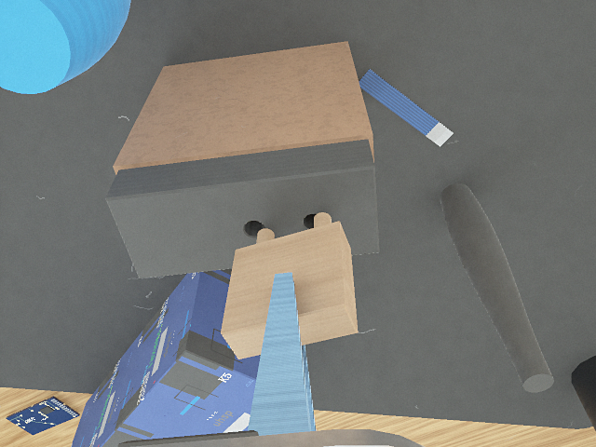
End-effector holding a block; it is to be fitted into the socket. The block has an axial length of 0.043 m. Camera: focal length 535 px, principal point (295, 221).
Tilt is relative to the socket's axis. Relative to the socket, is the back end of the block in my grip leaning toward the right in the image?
No

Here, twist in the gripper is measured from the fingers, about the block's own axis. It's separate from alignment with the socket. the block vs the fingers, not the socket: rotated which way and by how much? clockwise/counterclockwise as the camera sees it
counterclockwise, 12.9°

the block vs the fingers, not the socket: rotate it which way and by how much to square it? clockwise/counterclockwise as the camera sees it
clockwise, 12.9°

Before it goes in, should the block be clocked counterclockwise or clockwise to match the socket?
clockwise

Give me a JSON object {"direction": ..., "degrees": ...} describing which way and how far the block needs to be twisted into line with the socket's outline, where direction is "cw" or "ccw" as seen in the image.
{"direction": "cw", "degrees": 12.9}

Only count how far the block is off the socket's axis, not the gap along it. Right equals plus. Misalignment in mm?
3 mm

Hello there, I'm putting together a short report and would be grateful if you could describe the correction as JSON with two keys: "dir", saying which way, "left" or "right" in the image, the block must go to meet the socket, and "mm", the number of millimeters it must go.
{"dir": "left", "mm": 3}
